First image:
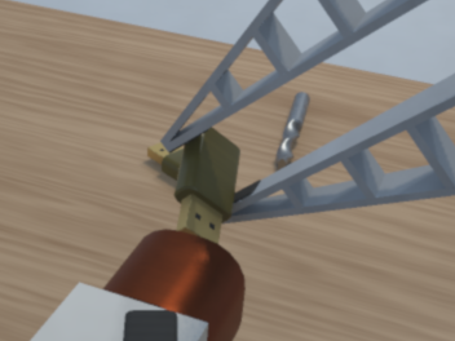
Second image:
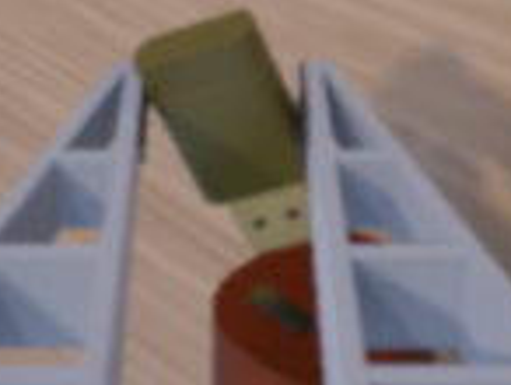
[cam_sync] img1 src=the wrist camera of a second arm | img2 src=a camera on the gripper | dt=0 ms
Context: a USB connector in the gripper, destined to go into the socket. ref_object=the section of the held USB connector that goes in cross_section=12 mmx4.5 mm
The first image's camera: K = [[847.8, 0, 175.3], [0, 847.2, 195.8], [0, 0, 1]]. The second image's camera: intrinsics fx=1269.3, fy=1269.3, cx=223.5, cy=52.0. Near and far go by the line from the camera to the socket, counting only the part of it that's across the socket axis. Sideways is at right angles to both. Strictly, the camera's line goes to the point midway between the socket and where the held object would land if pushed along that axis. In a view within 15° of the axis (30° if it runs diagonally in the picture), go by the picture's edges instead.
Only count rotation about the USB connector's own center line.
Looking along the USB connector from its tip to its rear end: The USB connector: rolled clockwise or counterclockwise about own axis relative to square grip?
Counterclockwise
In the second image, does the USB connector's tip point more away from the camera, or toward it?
Away
